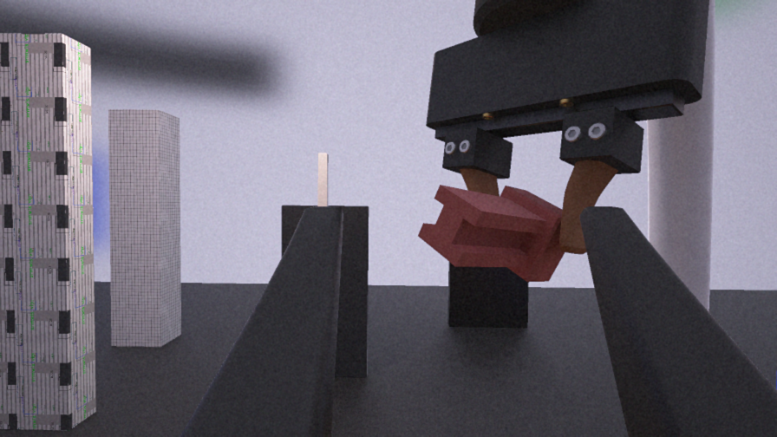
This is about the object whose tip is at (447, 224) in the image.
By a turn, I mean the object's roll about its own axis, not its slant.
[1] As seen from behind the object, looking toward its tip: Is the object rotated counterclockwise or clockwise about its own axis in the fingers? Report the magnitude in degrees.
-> counterclockwise, 26°
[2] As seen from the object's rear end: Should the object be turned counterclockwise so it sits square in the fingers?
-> no
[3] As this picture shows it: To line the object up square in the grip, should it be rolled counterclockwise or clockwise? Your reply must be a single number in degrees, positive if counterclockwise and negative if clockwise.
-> 26
